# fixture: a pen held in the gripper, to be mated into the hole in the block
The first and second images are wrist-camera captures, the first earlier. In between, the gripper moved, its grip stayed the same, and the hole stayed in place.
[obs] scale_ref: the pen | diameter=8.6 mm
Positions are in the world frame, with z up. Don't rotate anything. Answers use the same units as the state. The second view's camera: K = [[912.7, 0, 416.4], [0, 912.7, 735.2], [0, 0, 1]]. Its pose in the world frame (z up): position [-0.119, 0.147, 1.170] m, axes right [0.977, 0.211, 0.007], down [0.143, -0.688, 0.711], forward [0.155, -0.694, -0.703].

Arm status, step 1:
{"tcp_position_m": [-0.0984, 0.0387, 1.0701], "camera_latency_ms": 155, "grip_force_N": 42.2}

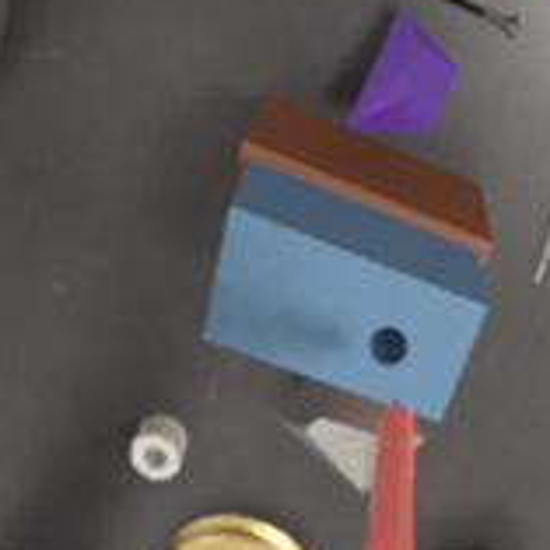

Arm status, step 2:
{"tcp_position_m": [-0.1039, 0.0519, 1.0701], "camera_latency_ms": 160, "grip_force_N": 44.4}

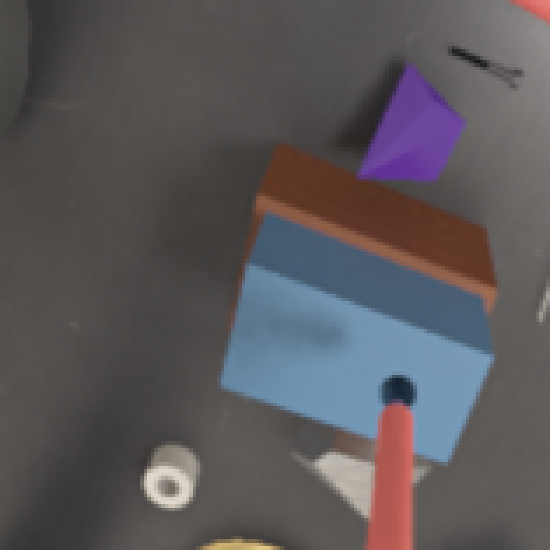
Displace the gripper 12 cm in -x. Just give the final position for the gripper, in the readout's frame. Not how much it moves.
[-0.2239, 0.0519, 1.0701]

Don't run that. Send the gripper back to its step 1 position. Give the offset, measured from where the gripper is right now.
[0.0055, -0.0132, 0.0000]
